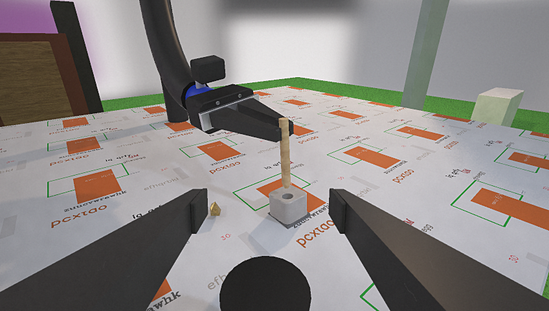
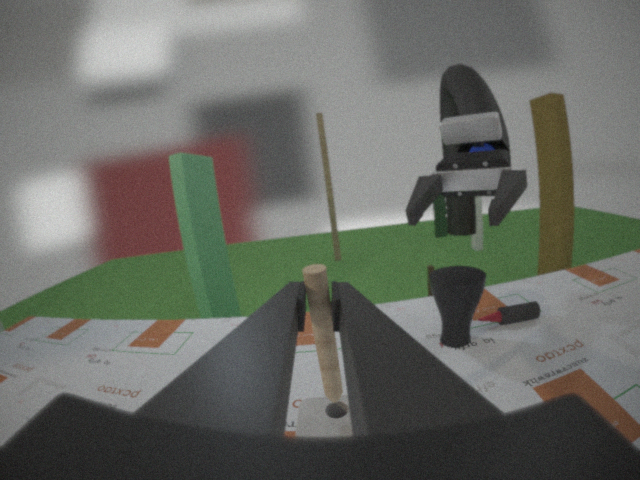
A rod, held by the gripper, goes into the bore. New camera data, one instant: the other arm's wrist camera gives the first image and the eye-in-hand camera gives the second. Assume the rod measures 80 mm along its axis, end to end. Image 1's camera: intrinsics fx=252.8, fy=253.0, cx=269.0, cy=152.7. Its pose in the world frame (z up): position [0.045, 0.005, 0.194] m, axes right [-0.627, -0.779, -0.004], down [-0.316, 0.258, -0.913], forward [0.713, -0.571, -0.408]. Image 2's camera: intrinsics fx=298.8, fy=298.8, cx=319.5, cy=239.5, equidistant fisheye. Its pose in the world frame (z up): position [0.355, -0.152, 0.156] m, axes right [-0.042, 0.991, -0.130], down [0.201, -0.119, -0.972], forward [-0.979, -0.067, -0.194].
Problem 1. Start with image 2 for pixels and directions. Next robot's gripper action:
It's lined up and straight, so slide it straight in.
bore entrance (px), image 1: (287, 196)
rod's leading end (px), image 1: (286, 187)
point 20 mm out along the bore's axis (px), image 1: (286, 180)
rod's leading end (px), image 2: (334, 399)
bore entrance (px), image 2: (337, 409)
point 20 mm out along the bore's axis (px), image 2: (333, 386)
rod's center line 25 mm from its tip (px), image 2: (329, 367)
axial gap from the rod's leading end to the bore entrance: 10.5 mm
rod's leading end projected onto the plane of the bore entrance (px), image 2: (336, 410)
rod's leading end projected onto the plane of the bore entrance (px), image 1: (286, 195)
